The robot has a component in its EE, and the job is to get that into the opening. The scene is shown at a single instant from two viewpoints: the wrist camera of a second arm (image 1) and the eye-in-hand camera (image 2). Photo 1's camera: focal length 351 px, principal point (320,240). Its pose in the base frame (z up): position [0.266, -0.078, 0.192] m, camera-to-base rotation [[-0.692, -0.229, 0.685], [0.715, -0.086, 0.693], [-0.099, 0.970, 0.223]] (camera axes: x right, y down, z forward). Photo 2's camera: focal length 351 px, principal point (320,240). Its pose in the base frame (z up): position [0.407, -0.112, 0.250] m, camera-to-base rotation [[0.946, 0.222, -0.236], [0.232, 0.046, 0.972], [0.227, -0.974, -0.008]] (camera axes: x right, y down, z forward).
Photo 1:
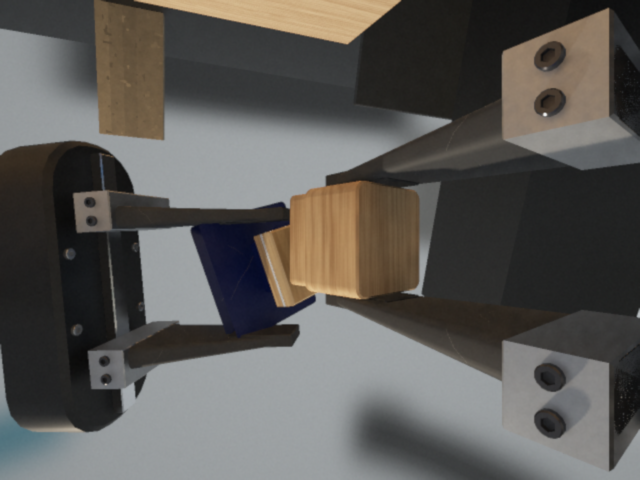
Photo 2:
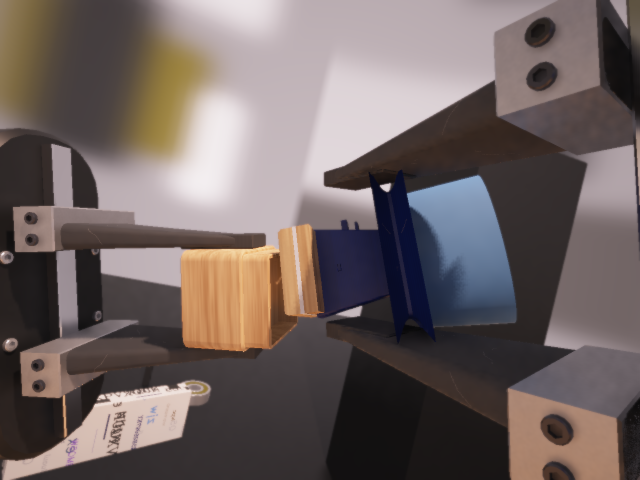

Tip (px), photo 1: (310,257)
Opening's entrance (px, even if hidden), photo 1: (321,239)
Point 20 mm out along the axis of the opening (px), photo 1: (291,239)
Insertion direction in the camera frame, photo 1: [0.70, 0.00, -0.72]
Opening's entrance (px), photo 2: (285,293)
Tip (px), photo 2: (293,277)
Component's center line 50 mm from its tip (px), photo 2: (423,256)
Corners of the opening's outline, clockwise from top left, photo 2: (269,258), (296,251), (297,322), (271,345)
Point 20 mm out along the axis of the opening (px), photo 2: (333,295)
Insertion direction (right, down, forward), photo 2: [-0.97, 0.01, 0.23]
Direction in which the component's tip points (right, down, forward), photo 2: [-0.97, 0.17, 0.19]
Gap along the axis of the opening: 4 mm
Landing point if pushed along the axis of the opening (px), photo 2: (282,277)
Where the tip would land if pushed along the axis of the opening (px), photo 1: (317,257)
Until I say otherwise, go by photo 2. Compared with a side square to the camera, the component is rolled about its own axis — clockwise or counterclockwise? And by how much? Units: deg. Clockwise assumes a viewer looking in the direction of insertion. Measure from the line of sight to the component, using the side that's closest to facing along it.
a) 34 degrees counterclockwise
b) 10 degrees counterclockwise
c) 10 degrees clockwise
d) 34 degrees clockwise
c
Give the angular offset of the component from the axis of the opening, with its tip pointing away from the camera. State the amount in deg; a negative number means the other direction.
-1
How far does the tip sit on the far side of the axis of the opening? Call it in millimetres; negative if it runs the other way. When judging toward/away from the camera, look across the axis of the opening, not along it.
-4
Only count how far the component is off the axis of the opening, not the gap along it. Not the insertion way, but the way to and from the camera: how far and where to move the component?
4 mm farther from the camera
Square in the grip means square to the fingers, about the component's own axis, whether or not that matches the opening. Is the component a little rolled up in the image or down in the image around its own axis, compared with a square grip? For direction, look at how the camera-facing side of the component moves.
Up
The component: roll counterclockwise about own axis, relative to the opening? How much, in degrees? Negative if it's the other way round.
-16
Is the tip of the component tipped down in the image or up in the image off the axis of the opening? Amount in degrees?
Down, 10 degrees
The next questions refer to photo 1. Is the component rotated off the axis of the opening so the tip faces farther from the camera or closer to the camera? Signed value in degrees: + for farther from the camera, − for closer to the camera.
-3
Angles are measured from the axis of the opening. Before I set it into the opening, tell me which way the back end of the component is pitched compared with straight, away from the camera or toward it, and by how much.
Away from the camera by 3°
